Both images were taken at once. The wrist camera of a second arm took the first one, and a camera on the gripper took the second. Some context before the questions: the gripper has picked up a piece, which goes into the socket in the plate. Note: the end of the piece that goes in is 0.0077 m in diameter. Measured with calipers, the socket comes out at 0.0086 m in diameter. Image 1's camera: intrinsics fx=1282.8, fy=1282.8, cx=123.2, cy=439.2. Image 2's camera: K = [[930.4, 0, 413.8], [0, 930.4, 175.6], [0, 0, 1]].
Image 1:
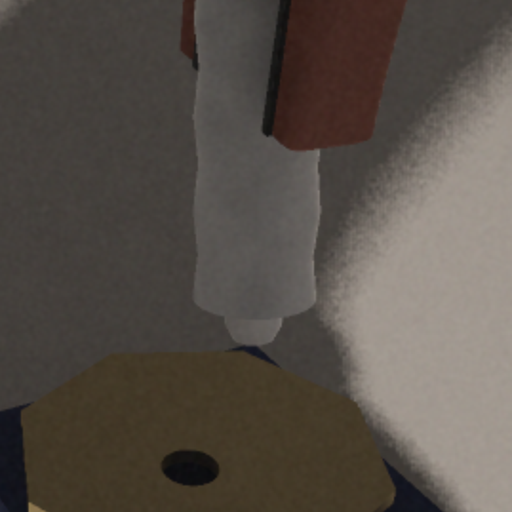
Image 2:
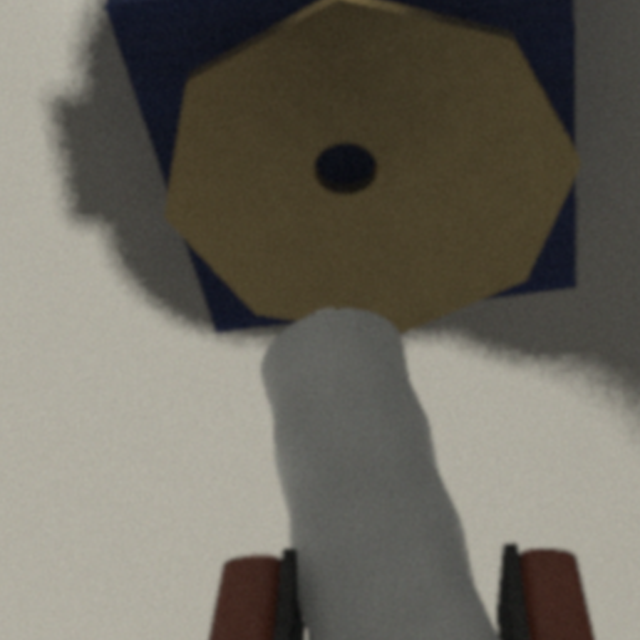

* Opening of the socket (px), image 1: (190, 467)
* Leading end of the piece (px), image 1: (252, 337)
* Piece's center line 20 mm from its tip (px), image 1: (256, 193)
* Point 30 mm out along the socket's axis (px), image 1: (208, 288)
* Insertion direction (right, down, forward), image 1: [-0.05, 0.80, 0.60]
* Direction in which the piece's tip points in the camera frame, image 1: [0.02, 0.89, 0.46]
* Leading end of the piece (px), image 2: (324, 326)
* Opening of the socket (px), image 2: (345, 169)
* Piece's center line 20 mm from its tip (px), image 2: (358, 465)
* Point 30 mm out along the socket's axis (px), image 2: (347, 333)
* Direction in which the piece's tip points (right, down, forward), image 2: [-0.24, -0.58, 0.78]
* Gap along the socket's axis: 23 mm
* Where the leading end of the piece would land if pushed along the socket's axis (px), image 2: (326, 205)
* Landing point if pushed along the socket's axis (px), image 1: (235, 470)
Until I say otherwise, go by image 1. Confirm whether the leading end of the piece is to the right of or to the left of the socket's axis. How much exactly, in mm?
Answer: 7 mm right
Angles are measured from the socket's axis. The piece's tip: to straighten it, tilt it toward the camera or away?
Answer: Away, by 9°.
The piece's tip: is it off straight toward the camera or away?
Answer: Toward, by 9°.
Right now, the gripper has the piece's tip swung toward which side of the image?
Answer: Right
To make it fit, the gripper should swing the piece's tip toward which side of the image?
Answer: Left
